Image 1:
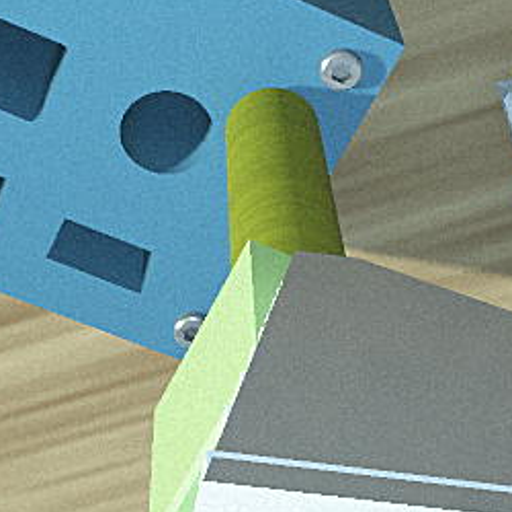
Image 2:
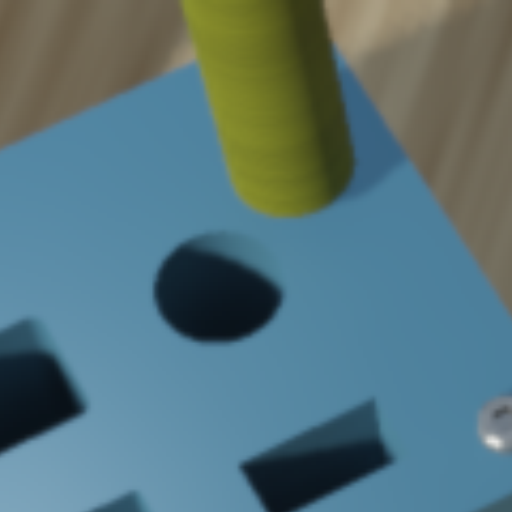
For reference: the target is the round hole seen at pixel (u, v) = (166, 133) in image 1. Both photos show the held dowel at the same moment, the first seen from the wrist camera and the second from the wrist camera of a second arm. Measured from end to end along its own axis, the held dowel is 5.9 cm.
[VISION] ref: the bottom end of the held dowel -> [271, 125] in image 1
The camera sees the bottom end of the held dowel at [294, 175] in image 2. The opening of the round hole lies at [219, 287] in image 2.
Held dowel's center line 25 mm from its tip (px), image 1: [285, 239]
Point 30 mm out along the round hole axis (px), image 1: [156, 287]
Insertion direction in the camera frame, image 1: [0.01, -0.40, 0.92]
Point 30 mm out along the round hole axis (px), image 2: [155, 44]
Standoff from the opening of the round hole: 0.5 mm
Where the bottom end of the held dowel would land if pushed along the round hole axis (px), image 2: [295, 179]
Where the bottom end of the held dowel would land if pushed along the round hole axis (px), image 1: [271, 123]
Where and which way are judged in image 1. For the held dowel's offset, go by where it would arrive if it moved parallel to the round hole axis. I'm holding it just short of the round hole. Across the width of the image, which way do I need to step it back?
To the left.
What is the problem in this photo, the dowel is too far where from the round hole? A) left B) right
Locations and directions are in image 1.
B
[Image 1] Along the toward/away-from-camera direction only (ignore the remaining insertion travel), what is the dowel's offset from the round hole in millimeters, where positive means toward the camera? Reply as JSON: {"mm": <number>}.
{"mm": 1.1}
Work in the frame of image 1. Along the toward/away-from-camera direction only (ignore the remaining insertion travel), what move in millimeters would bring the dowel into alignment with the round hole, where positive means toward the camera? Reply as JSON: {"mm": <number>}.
{"mm": -1.1}
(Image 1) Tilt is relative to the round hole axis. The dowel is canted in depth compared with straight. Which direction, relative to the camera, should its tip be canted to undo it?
Toward the camera
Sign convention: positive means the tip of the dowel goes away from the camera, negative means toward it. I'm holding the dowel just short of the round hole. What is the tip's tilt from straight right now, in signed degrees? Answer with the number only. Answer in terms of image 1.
2
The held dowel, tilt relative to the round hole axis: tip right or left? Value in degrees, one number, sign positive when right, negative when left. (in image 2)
1
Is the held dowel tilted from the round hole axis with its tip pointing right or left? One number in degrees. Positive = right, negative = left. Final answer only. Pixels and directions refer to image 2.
1
